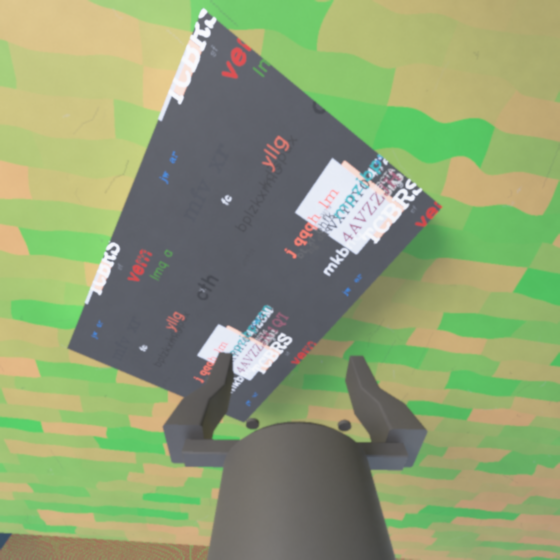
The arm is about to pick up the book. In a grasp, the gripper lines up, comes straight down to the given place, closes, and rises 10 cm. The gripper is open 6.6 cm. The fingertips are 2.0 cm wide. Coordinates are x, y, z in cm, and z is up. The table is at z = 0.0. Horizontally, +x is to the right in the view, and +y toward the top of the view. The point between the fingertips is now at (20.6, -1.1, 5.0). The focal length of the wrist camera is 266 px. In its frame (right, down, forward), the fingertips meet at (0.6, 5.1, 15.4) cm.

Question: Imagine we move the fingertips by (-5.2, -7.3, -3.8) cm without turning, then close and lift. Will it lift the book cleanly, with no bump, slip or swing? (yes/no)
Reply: no
